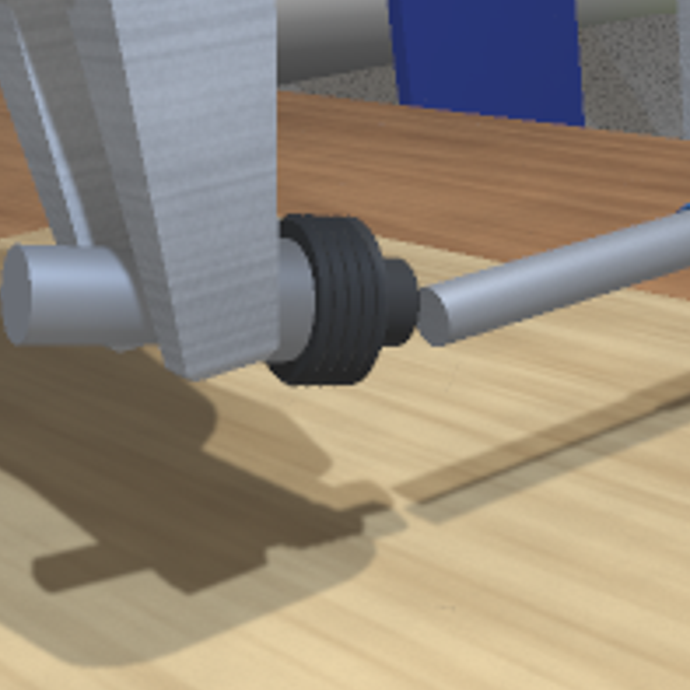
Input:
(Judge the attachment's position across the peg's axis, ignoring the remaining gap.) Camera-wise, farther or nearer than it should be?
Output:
Farther
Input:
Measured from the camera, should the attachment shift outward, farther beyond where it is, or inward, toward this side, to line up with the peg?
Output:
Inward
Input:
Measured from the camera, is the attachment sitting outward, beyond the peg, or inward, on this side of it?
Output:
Outward
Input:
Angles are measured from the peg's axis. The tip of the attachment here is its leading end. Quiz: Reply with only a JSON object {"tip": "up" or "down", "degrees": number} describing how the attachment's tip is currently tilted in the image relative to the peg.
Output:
{"tip": "down", "degrees": 15}
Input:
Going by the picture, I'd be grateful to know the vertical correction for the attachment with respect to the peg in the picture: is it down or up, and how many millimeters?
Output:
Down, 4 mm
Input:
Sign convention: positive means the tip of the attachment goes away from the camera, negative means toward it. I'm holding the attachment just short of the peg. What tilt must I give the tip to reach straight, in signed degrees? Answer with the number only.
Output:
2
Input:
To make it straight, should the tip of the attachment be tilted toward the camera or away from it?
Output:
The tip should be tilted 2° away from the camera.
